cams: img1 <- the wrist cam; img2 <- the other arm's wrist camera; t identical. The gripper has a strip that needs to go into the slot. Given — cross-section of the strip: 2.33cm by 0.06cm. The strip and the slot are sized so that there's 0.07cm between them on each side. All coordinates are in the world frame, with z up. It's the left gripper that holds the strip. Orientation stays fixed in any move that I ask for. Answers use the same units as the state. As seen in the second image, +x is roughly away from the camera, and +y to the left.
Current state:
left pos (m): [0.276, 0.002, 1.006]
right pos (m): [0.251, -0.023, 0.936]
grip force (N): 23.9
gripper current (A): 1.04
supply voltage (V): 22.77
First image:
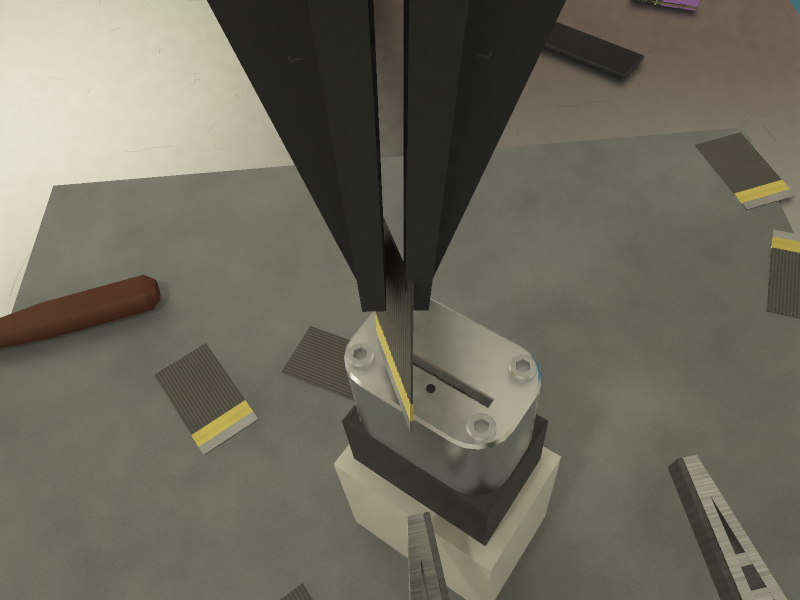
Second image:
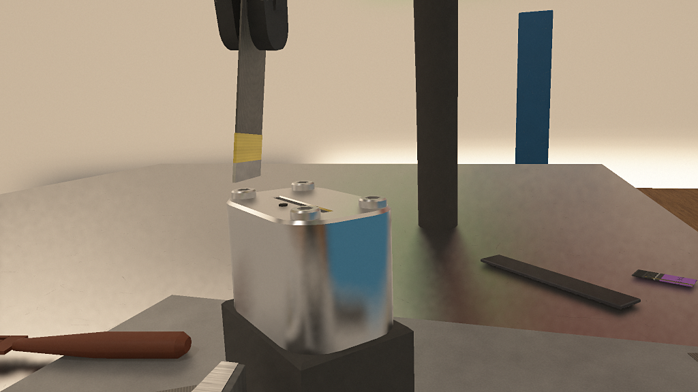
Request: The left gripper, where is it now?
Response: [0.276, 0.002, 1.006]

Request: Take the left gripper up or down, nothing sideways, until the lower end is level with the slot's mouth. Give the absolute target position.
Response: [0.276, 0.002, 1.000]

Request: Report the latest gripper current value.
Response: 1.04 A
